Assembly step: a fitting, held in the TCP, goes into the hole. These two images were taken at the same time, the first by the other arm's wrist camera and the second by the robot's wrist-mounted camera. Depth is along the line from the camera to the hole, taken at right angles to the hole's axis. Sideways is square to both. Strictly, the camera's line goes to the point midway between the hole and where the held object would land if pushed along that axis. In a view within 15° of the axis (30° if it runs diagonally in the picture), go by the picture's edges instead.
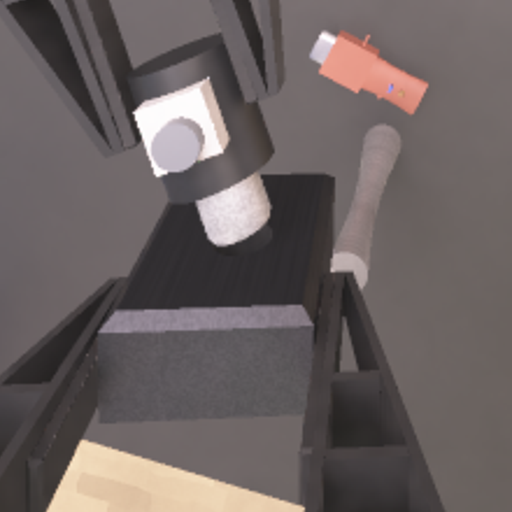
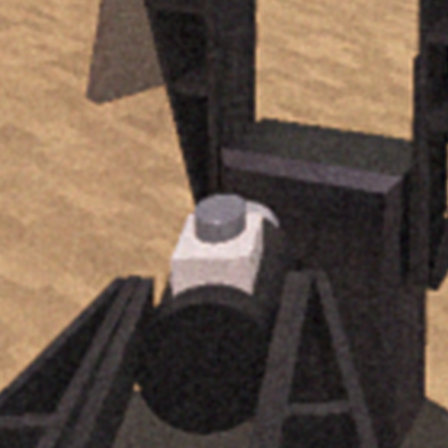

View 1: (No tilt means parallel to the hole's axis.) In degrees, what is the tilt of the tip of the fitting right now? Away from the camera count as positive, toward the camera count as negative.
-9°

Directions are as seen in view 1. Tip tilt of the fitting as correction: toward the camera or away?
As correction, the tip should be tilted 9° away from the camera.

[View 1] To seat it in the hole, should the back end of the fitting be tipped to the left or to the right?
right

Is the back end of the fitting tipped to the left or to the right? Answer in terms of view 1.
left

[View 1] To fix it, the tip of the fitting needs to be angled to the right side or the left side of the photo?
It needs to be angled to the left side.

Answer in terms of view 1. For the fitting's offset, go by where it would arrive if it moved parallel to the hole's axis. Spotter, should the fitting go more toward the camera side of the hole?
No
